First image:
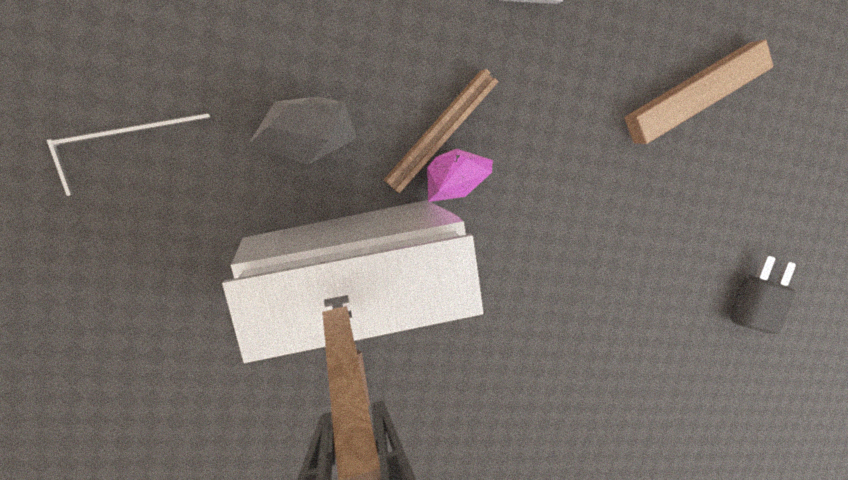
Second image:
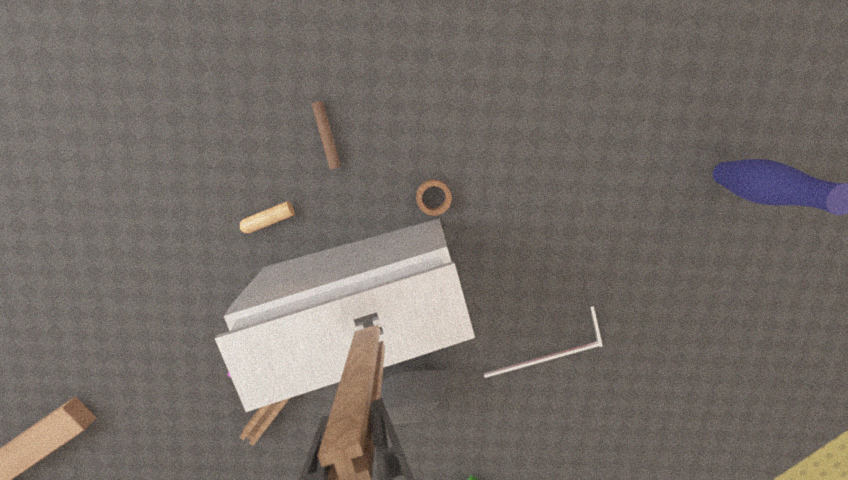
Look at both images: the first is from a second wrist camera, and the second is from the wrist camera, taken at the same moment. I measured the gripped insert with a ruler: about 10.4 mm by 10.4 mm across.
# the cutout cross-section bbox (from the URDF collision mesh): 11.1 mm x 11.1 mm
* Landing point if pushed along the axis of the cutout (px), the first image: x=337, y=308
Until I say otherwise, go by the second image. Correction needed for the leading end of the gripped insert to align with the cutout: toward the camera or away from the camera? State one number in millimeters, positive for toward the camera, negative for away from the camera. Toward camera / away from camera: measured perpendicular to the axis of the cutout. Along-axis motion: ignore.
0.2
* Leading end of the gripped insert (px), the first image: x=336, y=319
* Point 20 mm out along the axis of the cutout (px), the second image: x=370, y=346
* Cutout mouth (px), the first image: x=337, y=308
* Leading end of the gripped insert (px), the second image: x=370, y=339
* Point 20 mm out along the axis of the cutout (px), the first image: x=336, y=327
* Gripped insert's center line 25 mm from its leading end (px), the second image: x=365, y=362
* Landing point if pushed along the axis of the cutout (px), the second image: x=368, y=327
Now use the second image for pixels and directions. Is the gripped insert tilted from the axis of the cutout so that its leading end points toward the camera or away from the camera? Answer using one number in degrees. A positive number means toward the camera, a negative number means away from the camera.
-5
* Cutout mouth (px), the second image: x=368, y=326
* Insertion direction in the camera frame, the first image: [-0.13, -0.22, 0.97]
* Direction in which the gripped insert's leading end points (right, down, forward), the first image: [-0.22, -0.31, 0.92]
